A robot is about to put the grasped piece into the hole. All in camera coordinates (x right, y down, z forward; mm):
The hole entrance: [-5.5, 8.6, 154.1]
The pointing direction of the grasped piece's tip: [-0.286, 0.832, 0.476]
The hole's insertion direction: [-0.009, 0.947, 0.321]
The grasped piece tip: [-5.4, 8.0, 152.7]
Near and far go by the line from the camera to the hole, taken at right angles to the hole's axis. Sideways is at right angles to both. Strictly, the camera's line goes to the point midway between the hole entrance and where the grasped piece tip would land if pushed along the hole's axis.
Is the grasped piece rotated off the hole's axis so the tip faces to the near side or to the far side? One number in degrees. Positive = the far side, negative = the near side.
12
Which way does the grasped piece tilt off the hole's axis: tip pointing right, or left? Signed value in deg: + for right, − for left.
-16
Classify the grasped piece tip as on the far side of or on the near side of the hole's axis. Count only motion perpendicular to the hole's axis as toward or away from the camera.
near side
